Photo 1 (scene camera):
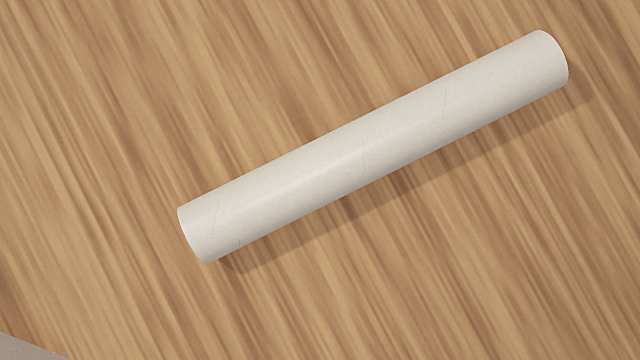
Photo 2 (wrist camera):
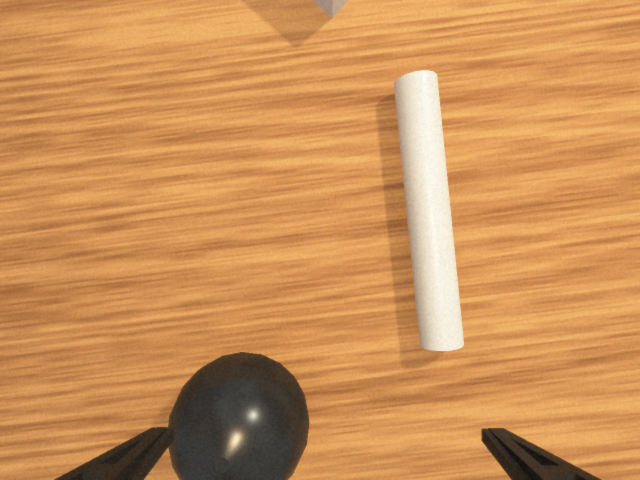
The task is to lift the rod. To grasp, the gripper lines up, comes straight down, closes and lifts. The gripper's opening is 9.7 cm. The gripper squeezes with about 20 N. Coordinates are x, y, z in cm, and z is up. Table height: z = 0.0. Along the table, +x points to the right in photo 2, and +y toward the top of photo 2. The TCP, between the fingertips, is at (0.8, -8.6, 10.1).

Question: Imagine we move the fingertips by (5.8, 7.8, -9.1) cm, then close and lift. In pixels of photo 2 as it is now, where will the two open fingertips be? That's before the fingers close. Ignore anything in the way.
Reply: (343, 210) and (517, 209)

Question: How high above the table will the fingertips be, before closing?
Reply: 1.0 cm

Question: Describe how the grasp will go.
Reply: It's held firmly, and lifts cleanly.
